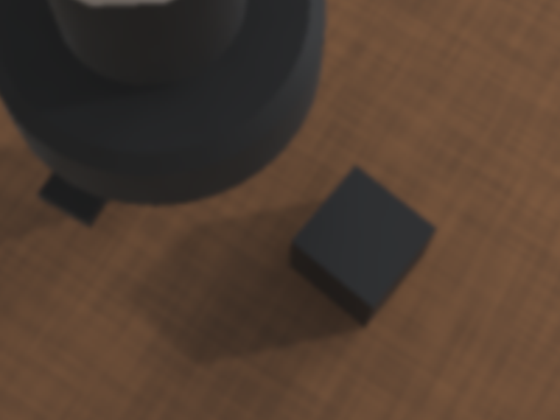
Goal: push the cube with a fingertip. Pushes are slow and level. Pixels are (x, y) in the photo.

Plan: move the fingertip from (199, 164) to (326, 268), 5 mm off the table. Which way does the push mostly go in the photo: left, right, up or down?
right

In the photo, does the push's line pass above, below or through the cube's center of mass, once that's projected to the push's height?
Below it

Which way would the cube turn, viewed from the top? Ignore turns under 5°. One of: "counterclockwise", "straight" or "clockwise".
counterclockwise
